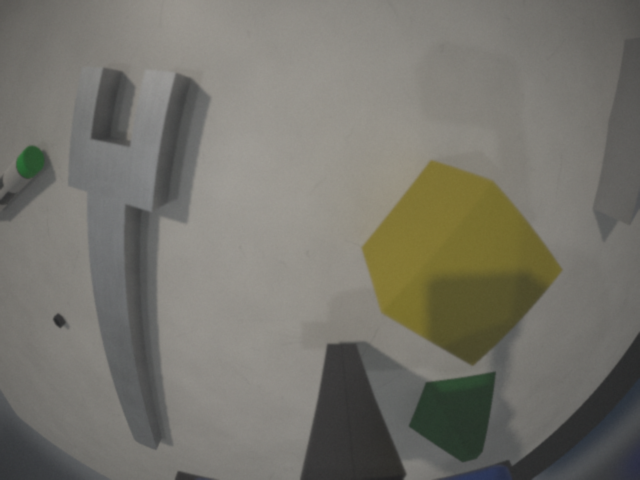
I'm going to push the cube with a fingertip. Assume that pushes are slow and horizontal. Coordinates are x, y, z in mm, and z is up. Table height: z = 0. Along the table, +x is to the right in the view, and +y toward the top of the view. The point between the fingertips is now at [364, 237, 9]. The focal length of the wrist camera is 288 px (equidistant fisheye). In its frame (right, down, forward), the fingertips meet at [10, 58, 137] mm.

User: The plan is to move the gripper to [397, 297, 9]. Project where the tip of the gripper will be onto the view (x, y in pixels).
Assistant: [425, 242]

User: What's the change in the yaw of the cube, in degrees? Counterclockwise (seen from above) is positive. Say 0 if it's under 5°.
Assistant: -16
